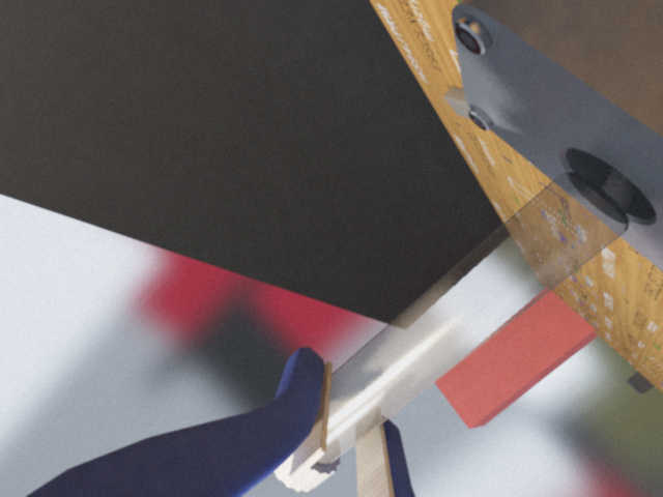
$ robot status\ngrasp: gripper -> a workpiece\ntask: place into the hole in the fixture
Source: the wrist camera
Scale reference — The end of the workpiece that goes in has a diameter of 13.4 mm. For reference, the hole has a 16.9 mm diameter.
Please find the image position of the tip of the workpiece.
(597, 197)
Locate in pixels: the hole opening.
(604, 186)
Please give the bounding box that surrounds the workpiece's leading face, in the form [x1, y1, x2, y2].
[567, 171, 629, 224]
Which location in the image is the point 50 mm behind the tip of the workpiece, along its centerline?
(379, 378)
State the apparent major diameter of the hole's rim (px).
110 px
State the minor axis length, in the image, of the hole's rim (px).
34 px
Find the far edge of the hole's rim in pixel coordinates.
(592, 196)
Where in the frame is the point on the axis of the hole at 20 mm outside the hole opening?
(510, 269)
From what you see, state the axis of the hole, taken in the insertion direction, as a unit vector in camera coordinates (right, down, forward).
[0.69, -0.70, -0.21]
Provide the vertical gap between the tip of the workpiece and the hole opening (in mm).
2.4 mm
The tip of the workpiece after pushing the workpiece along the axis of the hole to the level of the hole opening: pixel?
(609, 187)
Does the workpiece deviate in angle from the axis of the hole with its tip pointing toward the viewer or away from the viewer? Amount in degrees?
Toward, 3.3 deg
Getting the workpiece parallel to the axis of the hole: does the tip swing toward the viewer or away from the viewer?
Away
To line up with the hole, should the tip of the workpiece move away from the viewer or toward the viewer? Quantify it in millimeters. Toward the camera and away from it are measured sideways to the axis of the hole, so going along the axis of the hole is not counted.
Away, 1.3 mm
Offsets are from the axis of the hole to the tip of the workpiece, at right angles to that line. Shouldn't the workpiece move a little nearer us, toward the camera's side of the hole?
No
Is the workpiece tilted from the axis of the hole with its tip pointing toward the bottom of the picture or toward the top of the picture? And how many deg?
Down, 1.6 deg
